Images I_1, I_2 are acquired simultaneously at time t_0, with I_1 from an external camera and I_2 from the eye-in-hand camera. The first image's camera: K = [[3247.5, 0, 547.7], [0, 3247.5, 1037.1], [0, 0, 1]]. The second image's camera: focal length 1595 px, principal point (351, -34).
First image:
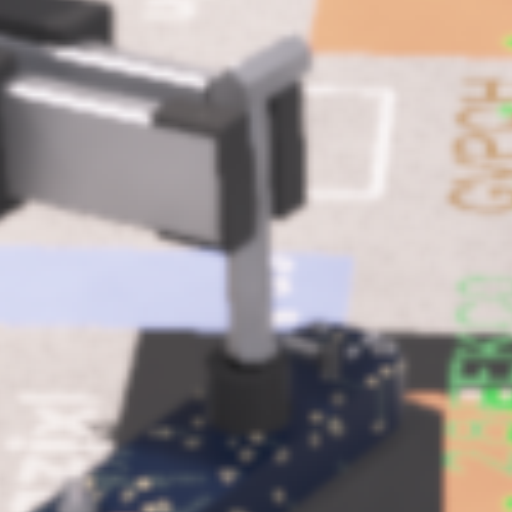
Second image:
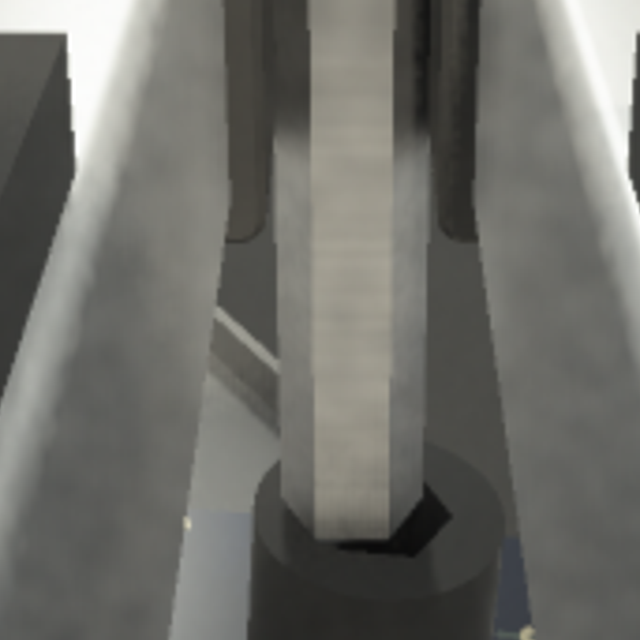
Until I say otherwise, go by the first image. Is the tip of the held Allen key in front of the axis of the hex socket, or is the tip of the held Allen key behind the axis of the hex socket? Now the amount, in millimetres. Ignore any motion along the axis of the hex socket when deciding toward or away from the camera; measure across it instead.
Behind, 1.5 mm
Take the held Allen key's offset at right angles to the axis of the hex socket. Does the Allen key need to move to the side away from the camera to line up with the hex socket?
No
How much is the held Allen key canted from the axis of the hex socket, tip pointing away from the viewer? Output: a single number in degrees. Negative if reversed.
-4
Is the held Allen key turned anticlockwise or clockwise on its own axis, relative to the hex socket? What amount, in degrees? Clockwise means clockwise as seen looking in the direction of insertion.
Anticlockwise, 4 degrees
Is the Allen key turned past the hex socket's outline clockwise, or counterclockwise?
counterclockwise
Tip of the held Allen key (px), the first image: (252, 355)
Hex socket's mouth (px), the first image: (247, 361)
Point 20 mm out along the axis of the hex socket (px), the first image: (243, 268)
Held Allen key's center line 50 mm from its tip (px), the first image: (242, 107)
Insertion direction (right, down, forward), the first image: [-0.02, 0.76, 0.65]
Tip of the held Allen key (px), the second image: (351, 503)
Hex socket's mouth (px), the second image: (379, 510)
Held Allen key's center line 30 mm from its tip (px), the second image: (351, 89)
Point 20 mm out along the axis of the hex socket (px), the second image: (401, 240)
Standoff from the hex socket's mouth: 0.4 mm
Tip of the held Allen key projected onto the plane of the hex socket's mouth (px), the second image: (351, 508)
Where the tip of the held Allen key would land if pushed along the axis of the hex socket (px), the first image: (252, 357)
